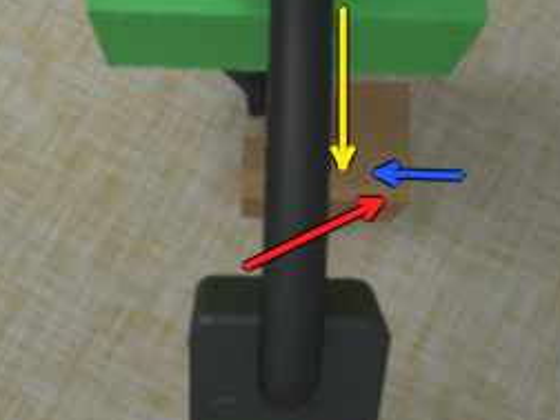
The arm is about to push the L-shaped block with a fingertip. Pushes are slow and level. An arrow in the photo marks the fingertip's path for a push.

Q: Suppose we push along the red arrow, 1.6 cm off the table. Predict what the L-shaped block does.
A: It slides, and turns counterclockwise by about 10° (seen from above).
